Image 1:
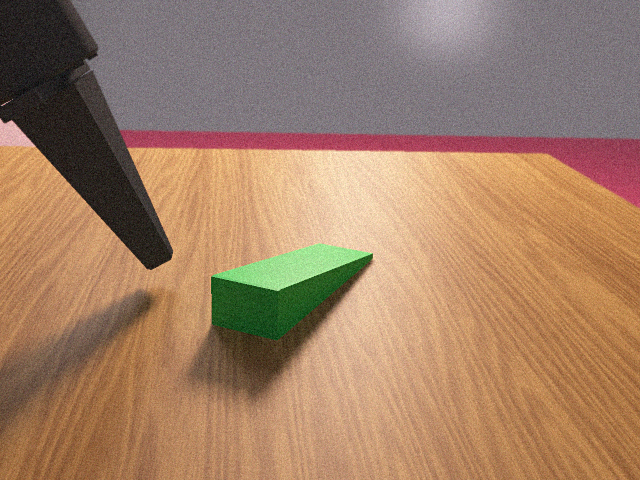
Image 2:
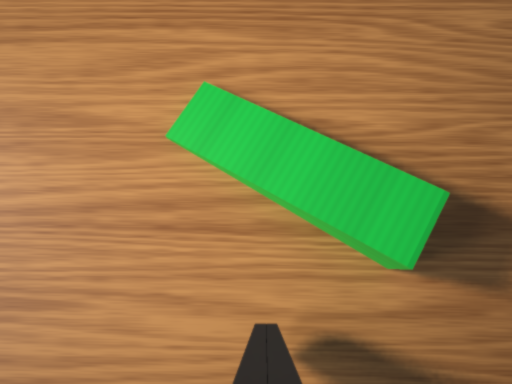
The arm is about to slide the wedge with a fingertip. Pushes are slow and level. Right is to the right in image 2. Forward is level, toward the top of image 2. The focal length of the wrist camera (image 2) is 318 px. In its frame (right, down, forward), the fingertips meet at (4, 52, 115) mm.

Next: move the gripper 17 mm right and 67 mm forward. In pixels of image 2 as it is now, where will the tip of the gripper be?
(305, 159)

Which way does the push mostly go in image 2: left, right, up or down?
up

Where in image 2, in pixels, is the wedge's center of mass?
(321, 181)

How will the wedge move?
It slides, and turns clockwise by about 30° (seen from above).
